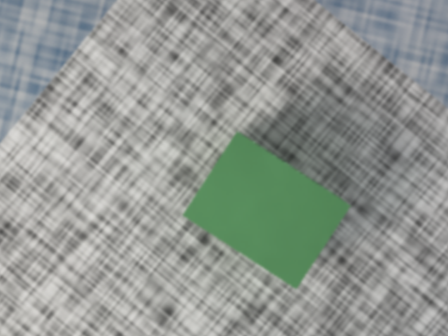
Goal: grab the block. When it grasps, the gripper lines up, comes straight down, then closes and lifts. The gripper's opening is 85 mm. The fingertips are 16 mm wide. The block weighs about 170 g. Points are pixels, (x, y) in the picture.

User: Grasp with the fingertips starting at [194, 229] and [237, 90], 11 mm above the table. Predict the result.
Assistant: It slips out as the fingers close.
